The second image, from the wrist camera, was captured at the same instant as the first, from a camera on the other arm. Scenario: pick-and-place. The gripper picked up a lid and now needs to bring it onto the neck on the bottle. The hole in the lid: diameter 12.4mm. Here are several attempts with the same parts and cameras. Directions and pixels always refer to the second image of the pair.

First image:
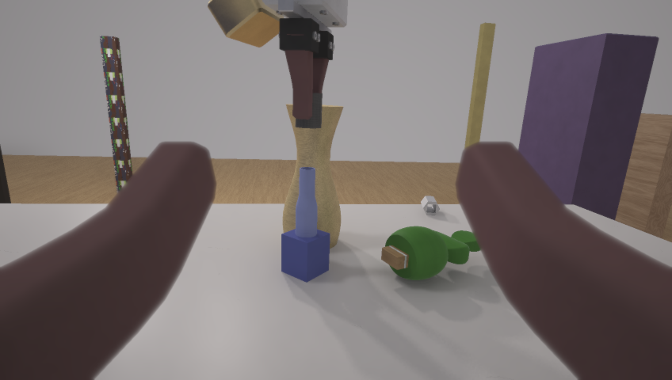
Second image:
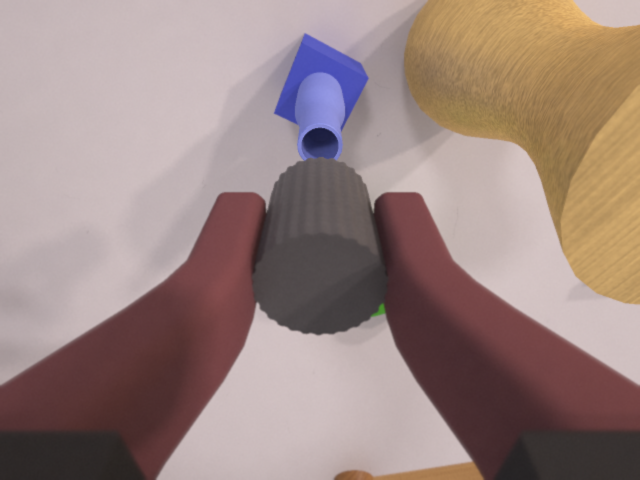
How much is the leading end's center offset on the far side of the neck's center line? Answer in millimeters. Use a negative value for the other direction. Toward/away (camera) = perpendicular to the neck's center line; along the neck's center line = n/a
0.0
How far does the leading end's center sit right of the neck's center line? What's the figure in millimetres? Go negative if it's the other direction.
0.0
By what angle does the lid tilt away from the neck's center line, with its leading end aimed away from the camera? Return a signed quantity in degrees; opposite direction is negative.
0

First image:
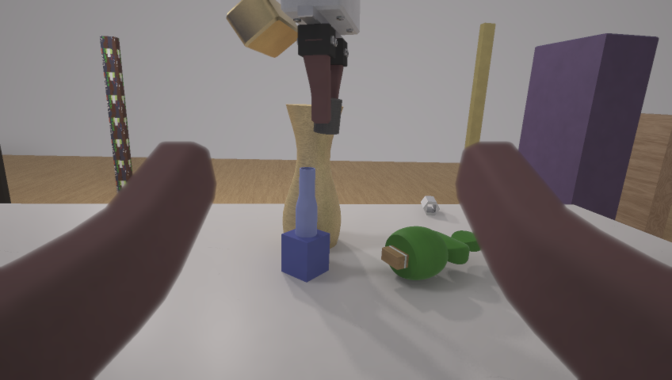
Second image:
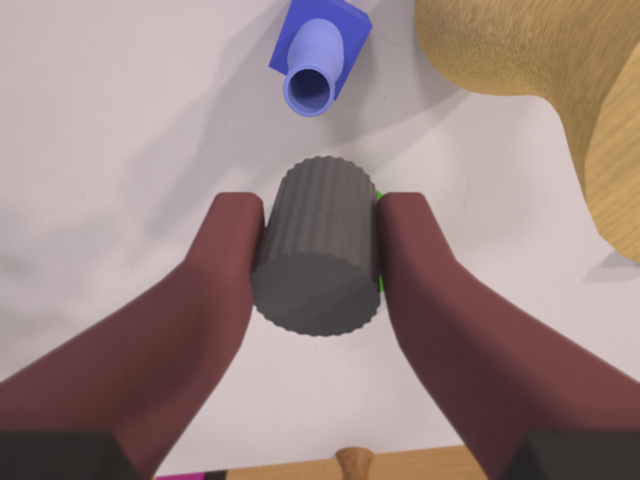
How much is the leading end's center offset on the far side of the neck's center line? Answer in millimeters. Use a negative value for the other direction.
10.8
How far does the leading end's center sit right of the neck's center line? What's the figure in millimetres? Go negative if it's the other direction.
6.1
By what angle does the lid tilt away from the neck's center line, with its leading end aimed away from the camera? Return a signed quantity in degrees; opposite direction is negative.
-5

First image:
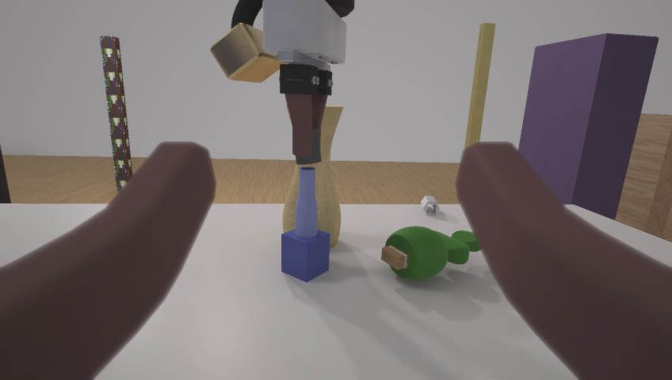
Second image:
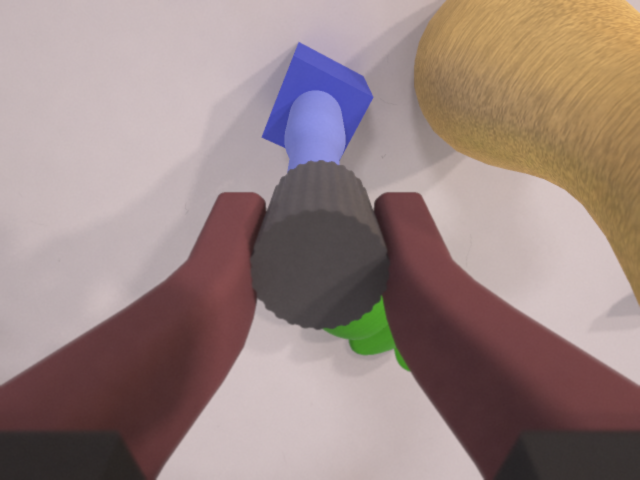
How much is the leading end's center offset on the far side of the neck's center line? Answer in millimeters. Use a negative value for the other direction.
0.6
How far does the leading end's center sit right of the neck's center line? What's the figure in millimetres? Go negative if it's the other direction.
1.3
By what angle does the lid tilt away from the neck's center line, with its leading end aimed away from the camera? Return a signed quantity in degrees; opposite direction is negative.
8
